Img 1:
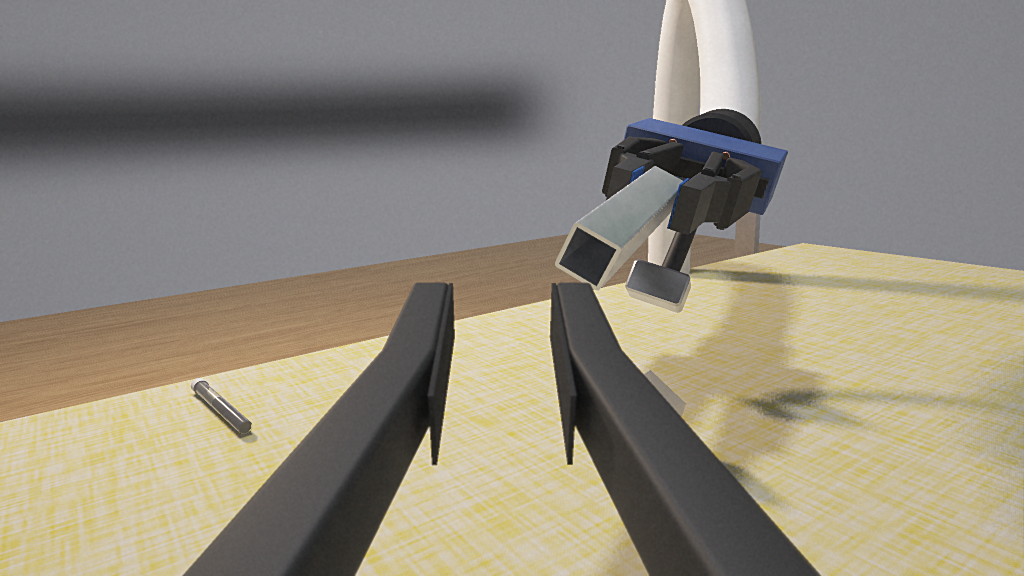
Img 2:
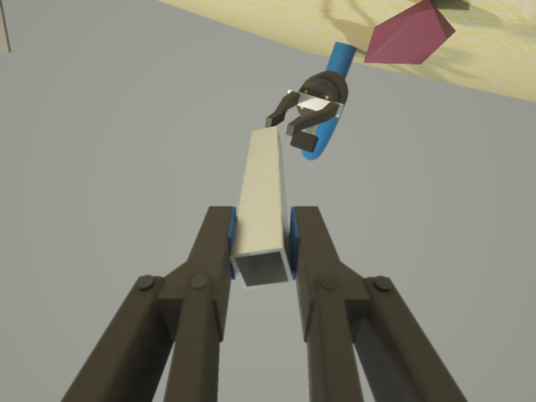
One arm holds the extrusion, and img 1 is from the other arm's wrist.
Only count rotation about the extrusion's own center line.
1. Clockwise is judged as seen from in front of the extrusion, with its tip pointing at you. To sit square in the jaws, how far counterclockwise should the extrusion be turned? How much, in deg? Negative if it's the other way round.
+13.7

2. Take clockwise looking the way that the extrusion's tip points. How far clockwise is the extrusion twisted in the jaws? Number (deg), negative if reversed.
-13.7

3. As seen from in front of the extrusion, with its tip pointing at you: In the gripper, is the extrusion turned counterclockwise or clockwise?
clockwise

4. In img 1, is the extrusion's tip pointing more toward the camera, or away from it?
toward
